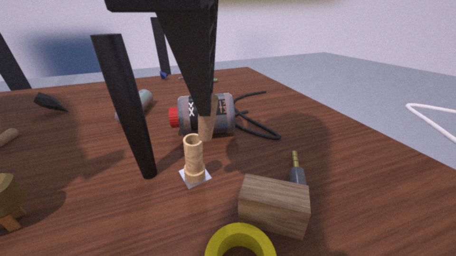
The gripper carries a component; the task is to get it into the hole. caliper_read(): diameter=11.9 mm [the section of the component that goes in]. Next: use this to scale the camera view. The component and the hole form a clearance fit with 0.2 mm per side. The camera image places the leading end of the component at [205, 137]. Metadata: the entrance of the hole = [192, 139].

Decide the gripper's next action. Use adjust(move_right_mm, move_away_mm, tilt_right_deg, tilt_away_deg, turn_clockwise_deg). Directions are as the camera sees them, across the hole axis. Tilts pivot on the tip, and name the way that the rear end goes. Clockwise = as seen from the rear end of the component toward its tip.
adjust(-9.4, 9.1, -4, 2, 0)
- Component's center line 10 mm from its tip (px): [205, 126]
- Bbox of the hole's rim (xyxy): [185, 134, 200, 144]
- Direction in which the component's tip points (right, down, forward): [-0.15, 0.76, 0.63]
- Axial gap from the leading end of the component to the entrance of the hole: 10 mm
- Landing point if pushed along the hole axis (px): [205, 146]
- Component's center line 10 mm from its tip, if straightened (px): [204, 126]
